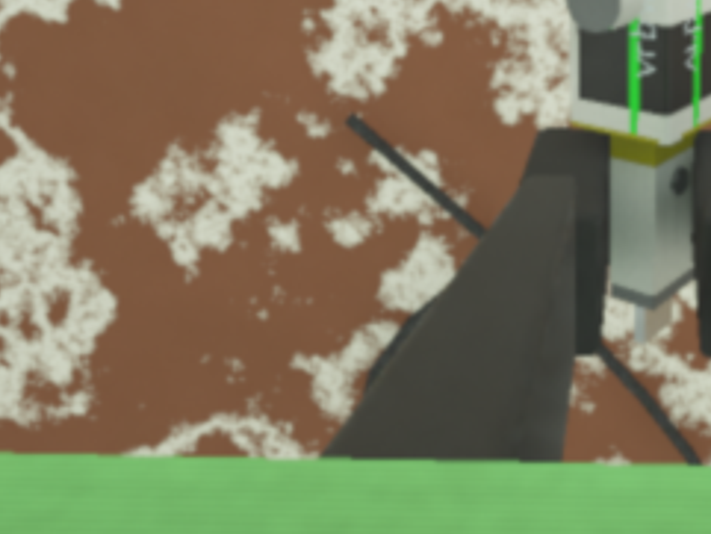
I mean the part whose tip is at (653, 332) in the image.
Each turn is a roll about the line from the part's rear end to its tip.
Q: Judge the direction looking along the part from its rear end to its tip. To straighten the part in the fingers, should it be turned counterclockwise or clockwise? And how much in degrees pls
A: 32° counterclockwise

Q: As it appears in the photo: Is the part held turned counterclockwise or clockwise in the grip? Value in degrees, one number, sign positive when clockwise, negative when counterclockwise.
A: +32

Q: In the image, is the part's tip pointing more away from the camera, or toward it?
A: Away

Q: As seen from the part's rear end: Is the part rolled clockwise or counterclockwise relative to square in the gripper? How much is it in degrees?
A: 32° clockwise
